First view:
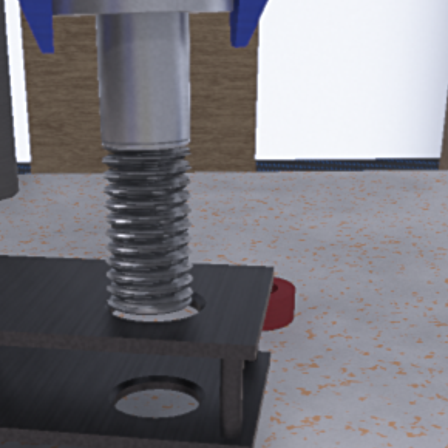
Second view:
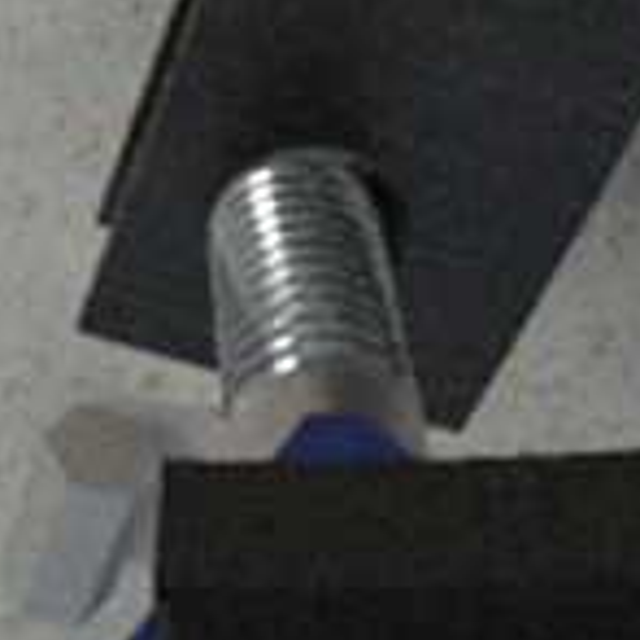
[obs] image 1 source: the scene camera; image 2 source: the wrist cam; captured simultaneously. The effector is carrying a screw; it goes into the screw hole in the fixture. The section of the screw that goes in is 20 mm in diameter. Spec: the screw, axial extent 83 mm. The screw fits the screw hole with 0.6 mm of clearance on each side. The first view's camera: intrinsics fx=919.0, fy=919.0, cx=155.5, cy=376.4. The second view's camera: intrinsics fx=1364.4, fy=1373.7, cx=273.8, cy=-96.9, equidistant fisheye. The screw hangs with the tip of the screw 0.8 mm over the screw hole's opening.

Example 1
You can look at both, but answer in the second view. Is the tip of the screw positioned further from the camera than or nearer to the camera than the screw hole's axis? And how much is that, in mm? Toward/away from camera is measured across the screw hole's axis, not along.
Nearer, 1.7 mm
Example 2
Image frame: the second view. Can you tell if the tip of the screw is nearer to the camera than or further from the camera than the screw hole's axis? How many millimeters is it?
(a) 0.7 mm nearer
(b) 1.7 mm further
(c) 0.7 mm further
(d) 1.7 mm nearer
d
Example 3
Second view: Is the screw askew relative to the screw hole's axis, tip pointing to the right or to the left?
Left
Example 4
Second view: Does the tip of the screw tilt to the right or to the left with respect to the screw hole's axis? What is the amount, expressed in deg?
Left, 3.8°
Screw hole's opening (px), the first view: (155,302)
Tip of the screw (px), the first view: (150,303)
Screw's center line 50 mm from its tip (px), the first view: (143,77)
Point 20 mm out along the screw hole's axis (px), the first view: (153,219)
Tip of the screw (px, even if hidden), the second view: (292,223)
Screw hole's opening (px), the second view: (311,229)
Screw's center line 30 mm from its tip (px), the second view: (317,391)
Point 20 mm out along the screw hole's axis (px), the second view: (316,335)
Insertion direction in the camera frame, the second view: [-0.01, -0.37, 0.93]
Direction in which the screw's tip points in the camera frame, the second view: [-0.07, -0.37, 0.93]
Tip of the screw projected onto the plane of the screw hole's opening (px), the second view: (292,219)
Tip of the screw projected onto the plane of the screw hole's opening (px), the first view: (150,306)
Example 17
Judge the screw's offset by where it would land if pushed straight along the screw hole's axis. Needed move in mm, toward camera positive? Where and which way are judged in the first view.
-2.5 mm
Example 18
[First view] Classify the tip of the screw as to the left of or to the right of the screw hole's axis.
Left
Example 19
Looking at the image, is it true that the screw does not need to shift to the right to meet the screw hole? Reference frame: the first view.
No
